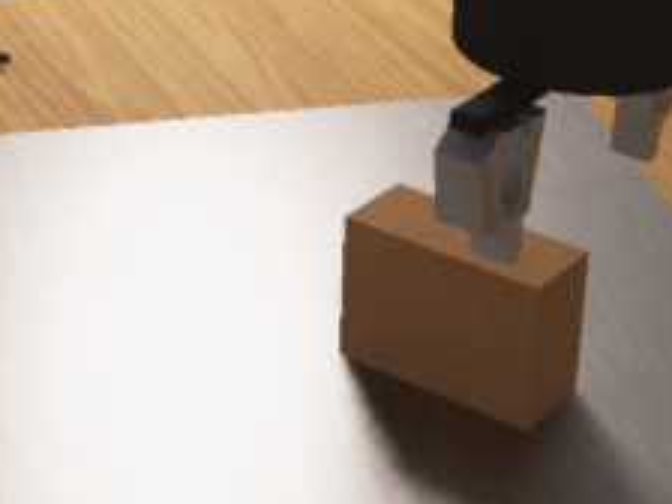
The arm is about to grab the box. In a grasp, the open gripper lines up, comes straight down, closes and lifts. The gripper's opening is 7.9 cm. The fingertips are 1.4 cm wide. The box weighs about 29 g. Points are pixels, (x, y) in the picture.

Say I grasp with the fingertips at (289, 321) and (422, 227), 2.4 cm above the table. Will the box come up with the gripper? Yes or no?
Yes
